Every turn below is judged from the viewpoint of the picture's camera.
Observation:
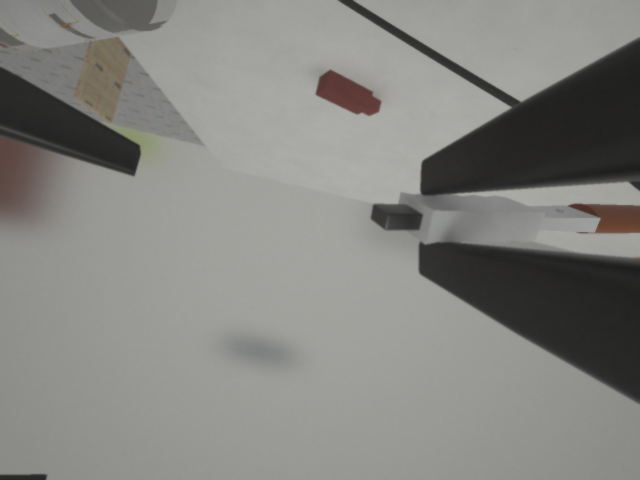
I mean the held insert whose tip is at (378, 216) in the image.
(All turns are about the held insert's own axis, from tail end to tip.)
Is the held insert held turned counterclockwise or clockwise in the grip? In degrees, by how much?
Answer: clockwise, 19.5°
